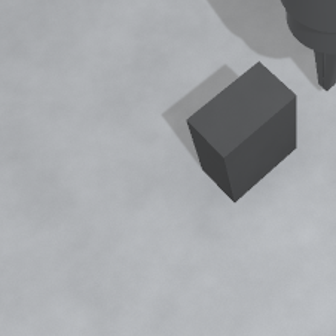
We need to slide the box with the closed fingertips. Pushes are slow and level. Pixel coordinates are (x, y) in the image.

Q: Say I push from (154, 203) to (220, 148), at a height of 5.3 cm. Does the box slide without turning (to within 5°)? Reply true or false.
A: true
